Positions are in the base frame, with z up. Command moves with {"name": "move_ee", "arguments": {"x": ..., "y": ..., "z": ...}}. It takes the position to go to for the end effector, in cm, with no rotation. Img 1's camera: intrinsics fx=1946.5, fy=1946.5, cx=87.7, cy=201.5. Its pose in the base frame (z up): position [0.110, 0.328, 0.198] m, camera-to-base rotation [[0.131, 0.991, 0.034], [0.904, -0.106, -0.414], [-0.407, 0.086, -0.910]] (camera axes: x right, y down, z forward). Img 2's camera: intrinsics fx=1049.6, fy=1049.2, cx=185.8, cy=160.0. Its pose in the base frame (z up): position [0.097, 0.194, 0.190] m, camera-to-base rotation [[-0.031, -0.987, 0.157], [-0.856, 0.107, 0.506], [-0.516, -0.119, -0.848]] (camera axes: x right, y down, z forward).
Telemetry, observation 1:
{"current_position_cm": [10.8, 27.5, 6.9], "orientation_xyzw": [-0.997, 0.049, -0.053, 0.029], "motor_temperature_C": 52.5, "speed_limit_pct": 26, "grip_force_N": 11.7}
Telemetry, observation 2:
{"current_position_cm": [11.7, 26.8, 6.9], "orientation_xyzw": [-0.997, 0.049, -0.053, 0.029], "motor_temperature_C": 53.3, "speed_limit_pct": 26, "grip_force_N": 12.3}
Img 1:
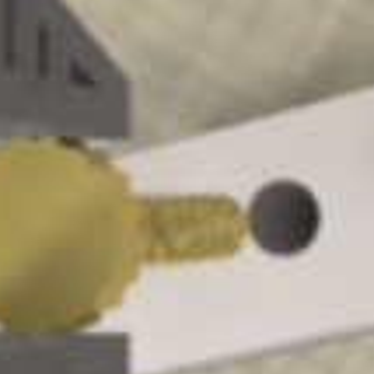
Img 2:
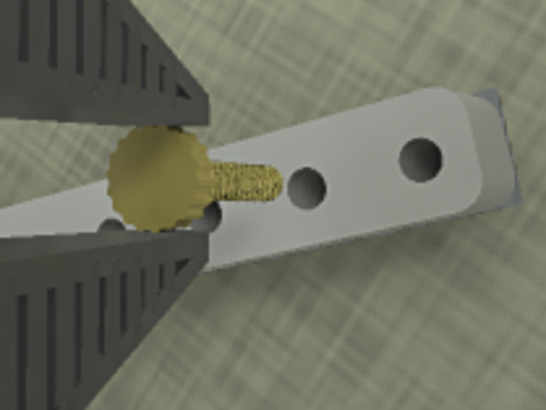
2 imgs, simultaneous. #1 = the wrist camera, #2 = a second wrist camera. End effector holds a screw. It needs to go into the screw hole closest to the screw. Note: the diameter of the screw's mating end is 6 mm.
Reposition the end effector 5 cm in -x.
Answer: {"name": "move_ee", "arguments": {"x": 6.7, "y": 26.8, "z": 6.9}}

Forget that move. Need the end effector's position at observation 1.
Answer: [10.8, 27.5, 6.9]

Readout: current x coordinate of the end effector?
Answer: 11.7

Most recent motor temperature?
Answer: 53.3 C
